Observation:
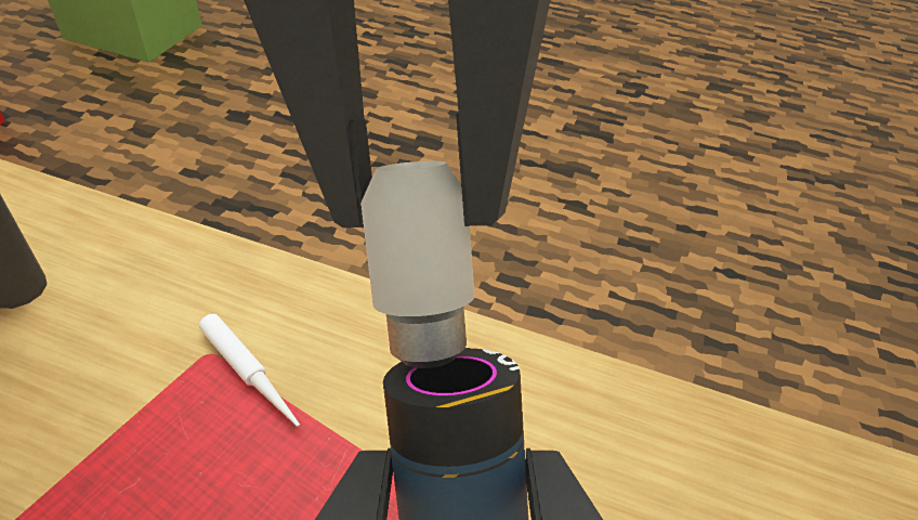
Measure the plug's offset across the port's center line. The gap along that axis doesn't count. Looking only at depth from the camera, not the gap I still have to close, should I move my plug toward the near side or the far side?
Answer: Toward the near side.
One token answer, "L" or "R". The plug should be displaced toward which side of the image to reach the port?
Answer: R
